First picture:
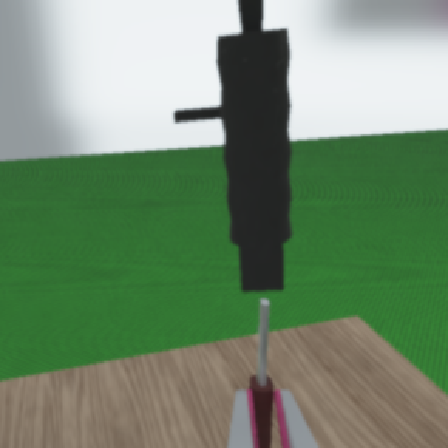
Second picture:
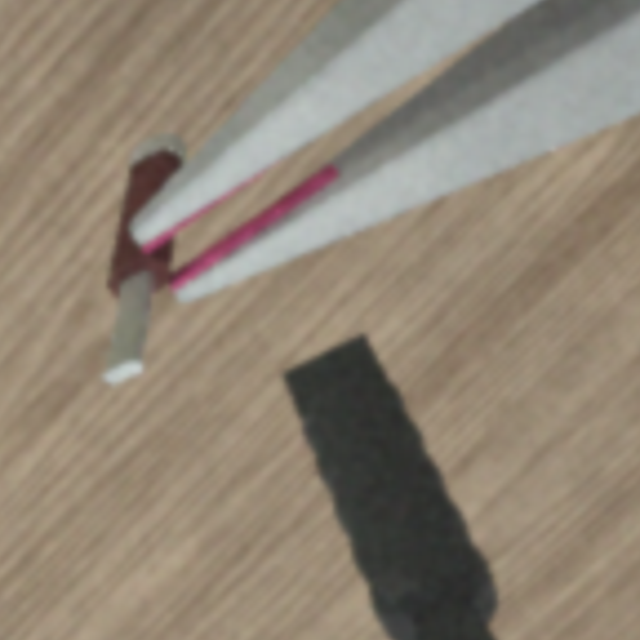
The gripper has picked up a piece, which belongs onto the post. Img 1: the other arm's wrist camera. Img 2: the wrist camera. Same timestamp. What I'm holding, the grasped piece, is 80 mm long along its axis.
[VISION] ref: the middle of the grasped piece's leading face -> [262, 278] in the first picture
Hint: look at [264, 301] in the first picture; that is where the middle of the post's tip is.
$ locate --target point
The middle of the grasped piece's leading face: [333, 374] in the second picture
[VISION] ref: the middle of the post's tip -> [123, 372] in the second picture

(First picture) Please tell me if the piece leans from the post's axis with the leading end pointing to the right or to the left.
Right
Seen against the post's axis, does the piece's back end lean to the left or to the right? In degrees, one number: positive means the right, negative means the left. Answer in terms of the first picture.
-4
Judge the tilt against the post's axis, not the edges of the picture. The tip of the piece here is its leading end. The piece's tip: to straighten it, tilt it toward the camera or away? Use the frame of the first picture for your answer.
Toward, by 13°.
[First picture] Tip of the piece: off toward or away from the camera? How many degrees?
Away, 13°
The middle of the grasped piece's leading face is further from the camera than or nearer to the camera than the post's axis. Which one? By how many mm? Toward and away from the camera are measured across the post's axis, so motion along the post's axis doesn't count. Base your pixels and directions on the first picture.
Nearer, 35.8 mm
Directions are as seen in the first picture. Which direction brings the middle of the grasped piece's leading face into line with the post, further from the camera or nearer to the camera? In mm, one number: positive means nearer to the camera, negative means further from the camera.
-35.8
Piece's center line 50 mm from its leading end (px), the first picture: [252, 37]
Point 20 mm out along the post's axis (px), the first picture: [267, 239]
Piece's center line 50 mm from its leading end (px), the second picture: [440, 608]
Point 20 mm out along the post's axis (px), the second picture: [110, 450]
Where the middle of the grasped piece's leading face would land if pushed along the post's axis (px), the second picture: [330, 311]
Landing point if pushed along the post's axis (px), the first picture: [259, 344]
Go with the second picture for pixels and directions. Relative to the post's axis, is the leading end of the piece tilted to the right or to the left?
Left
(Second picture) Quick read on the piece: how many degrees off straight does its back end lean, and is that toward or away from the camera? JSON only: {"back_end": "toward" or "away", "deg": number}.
{"back_end": "toward", "deg": 2}
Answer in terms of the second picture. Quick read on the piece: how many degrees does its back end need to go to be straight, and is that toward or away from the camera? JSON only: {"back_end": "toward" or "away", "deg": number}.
{"back_end": "away", "deg": 2}
